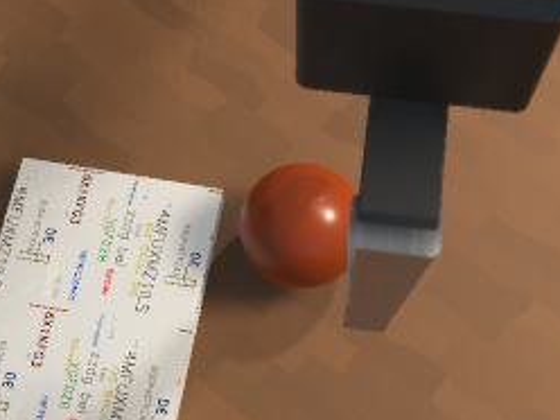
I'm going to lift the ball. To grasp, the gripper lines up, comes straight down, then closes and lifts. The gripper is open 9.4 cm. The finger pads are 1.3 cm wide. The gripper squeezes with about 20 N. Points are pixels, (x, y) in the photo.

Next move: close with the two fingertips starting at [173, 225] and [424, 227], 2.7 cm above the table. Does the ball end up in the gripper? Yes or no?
Yes
